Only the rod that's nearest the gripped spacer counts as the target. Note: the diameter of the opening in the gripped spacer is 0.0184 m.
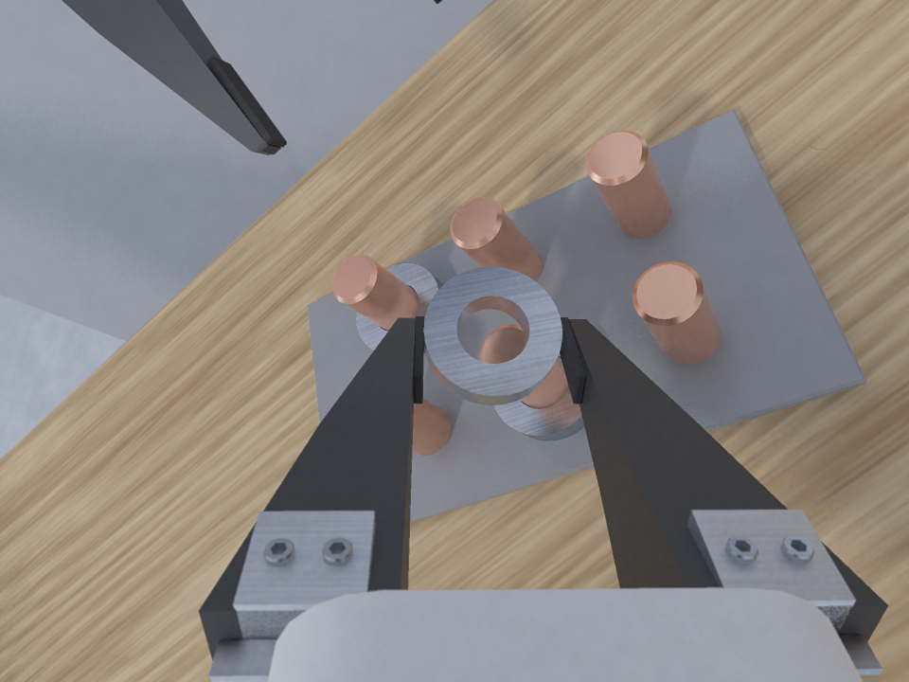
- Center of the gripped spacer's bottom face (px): (490, 341)
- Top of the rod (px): (506, 352)
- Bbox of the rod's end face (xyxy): [481, 327, 531, 378]
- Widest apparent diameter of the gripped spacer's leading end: 132 px
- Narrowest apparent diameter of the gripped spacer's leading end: 123 px
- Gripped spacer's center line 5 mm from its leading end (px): (492, 334)
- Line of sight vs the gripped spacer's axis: 21°
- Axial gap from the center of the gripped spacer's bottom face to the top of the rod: 10.5 mm
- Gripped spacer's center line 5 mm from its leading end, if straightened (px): (482, 335)
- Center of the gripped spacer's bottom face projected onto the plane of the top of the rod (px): (506, 353)
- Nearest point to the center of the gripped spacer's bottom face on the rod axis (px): (490, 340)
